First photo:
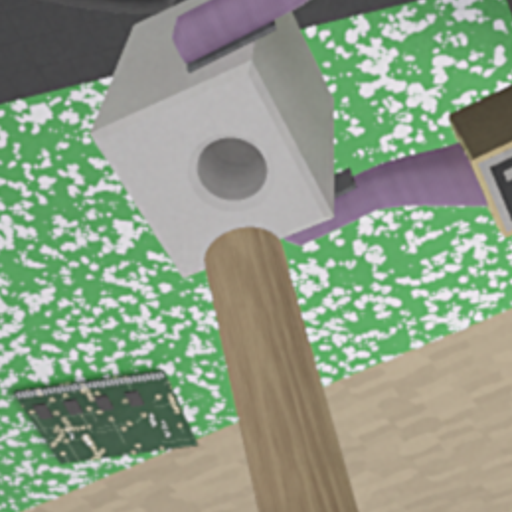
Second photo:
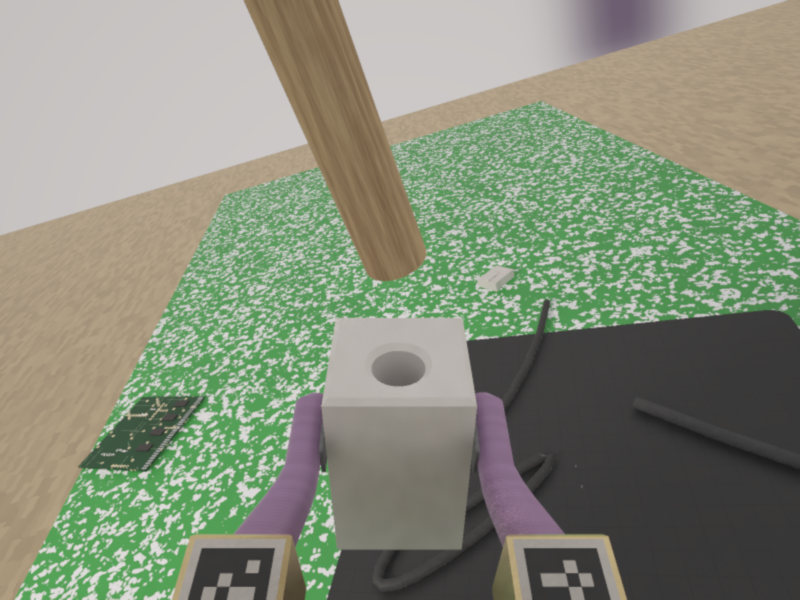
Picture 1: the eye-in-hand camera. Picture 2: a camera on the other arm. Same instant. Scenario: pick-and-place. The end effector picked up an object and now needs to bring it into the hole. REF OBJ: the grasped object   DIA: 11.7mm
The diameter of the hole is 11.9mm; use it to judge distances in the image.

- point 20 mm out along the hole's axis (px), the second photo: (398, 285)
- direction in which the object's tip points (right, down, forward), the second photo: [0.30, 0.73, 0.61]
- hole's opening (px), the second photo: (398, 363)
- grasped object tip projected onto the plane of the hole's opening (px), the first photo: (255, 166)
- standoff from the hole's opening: 28.2 mm
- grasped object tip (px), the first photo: (243, 256)
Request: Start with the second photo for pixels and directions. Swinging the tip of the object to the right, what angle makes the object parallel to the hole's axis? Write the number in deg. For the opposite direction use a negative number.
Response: -18
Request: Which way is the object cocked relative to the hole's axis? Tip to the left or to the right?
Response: right
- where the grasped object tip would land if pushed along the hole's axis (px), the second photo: (396, 376)
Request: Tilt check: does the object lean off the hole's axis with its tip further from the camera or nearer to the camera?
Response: further
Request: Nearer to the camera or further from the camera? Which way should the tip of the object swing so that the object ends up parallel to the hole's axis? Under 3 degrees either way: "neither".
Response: nearer
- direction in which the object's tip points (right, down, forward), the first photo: [-0.23, -0.75, 0.62]
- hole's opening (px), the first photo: (231, 173)
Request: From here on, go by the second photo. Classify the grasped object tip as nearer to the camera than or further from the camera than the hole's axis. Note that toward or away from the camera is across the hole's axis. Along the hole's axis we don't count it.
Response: nearer
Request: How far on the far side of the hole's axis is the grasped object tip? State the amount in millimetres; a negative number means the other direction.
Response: -4.2
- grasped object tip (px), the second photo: (395, 259)
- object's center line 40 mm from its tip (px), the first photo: (301, 483)
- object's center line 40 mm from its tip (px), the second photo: (306, 36)
